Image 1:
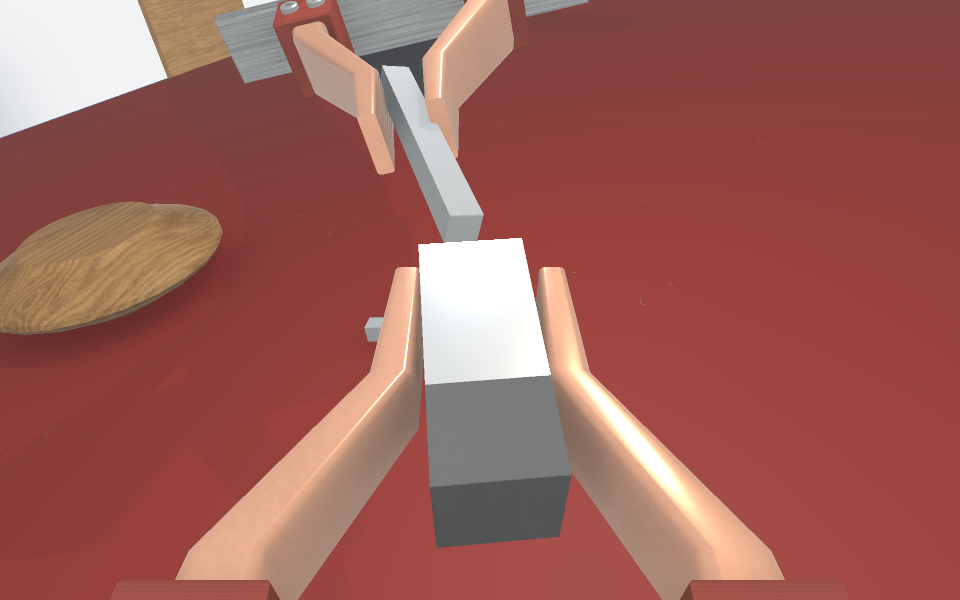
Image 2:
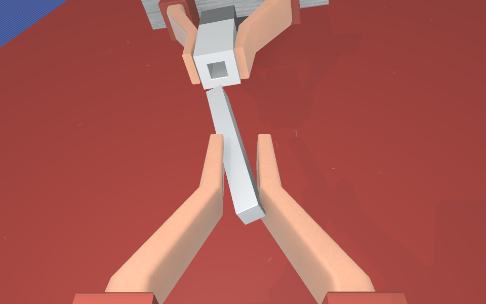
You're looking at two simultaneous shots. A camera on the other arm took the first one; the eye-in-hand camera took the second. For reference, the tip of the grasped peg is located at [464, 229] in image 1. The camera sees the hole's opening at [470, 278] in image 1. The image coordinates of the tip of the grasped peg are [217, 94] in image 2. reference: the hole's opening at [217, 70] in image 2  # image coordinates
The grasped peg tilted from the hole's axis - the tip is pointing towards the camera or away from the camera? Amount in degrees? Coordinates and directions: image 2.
4.2 degrees away
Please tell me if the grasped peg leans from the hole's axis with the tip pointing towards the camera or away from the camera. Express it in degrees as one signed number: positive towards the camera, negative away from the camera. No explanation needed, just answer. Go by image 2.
-4.2
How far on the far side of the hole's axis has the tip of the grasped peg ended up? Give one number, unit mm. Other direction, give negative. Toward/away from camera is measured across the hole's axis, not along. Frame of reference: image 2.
1
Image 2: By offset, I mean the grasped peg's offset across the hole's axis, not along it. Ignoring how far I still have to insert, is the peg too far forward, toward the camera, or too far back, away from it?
It's too far back.
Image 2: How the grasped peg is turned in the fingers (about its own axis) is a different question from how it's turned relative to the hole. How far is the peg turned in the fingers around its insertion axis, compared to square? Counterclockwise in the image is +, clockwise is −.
23.3°
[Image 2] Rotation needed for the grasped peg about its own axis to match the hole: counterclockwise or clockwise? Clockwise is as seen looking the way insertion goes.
clockwise
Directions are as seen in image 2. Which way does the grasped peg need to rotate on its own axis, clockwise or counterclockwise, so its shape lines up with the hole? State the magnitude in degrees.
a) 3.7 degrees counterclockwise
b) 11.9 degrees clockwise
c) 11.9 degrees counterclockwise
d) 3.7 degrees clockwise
b
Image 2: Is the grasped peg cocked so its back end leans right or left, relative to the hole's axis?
right
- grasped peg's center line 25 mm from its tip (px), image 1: [432, 161]
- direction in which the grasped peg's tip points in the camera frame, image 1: [0.31, 0.69, -0.66]
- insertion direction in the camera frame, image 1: [0.09, 0.72, -0.69]
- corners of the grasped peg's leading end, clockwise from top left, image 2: [205, 91], [220, 84], [227, 96], [213, 103]
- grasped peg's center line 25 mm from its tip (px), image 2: [227, 130]
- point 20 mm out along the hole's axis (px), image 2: [215, 97]
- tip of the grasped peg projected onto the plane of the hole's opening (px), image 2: [218, 73]
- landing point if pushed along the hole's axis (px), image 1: [470, 284]
